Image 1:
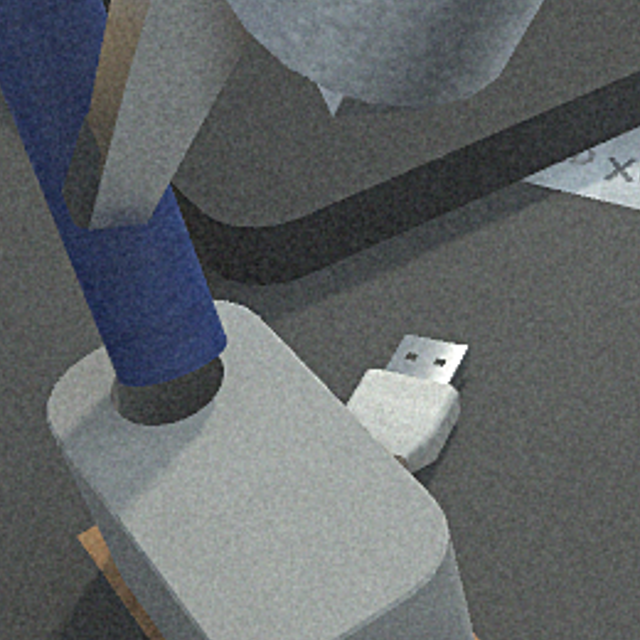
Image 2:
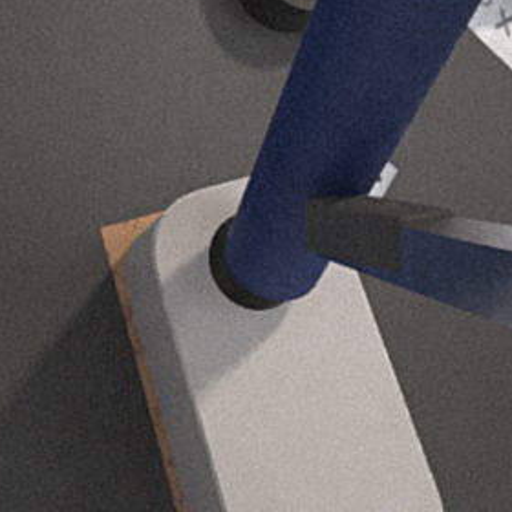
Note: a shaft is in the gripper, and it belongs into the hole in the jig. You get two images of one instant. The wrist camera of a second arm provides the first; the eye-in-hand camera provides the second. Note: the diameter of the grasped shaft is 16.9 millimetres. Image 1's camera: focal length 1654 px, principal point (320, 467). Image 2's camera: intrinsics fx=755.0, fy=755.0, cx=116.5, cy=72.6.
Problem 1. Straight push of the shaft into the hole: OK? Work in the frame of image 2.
No. Swing the shaft's rear end 23 degrees toward the bottom of the picture and 8 degrees nearer to the camera, pivoting on its leading end. Move the shaft 2.0 mm nearer to the camera. Then guide it straight in.
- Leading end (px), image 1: (172, 359)
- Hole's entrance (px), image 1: (167, 382)
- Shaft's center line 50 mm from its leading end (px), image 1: (43, 24)
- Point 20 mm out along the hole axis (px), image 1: (127, 282)
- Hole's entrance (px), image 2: (255, 259)
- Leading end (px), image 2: (273, 256)
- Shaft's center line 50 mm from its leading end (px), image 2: (372, 47)
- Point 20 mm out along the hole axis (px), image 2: (295, 244)
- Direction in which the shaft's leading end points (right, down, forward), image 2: [-0.10, 0.70, 0.71]
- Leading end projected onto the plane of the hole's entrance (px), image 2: (266, 258)
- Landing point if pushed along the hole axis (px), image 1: (179, 376)

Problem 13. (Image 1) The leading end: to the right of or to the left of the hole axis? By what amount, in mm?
Right, 2.0 mm
